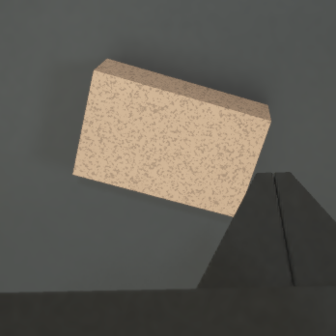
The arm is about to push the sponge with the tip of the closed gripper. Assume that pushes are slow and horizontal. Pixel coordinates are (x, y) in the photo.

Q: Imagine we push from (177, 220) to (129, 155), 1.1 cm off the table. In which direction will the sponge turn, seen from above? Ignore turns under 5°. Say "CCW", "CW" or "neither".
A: CW
